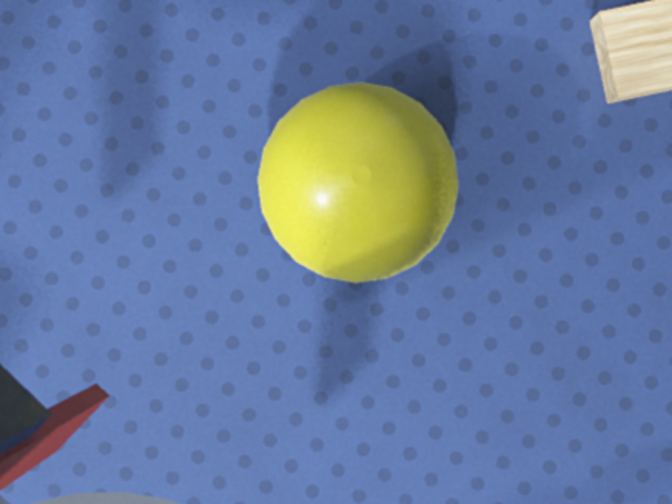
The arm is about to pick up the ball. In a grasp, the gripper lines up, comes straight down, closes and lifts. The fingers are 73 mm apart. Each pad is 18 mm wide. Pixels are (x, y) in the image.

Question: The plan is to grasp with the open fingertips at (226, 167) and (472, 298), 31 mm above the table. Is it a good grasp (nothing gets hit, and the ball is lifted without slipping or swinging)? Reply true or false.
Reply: true
